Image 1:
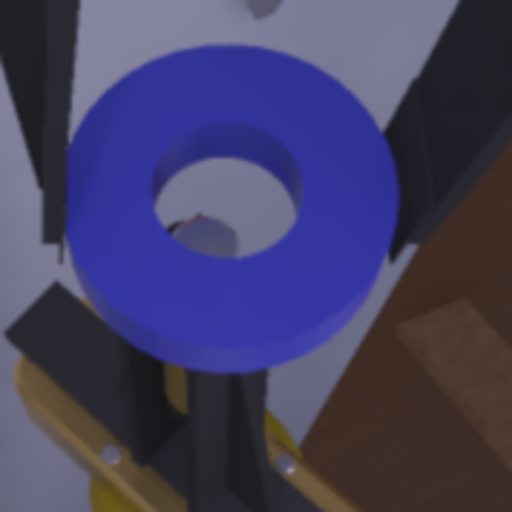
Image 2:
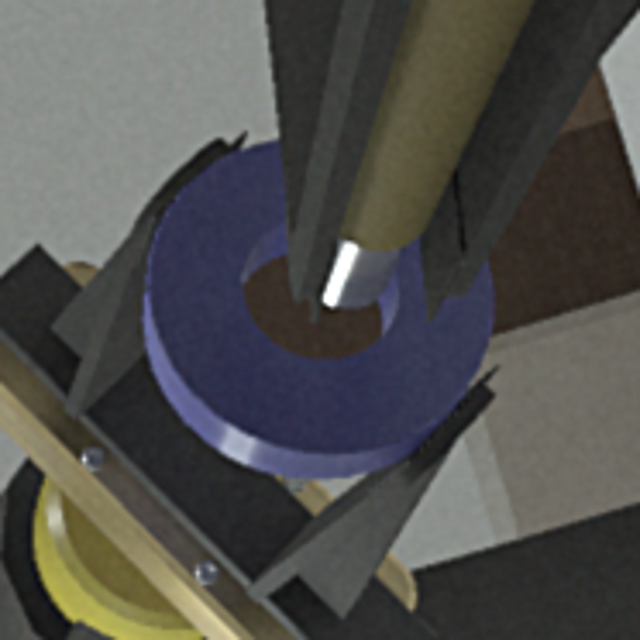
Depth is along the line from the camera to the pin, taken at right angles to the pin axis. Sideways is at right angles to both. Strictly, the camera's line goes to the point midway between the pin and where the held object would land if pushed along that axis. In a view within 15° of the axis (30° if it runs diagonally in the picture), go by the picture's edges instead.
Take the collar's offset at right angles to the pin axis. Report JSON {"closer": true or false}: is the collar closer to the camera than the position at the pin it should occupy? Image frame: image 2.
{"closer": false}
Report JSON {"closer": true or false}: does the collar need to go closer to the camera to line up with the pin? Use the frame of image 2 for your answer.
{"closer": true}
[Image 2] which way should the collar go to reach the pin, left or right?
right
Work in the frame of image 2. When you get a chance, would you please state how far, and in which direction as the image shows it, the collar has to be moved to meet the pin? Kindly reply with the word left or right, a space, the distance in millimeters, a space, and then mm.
right 2.6 mm
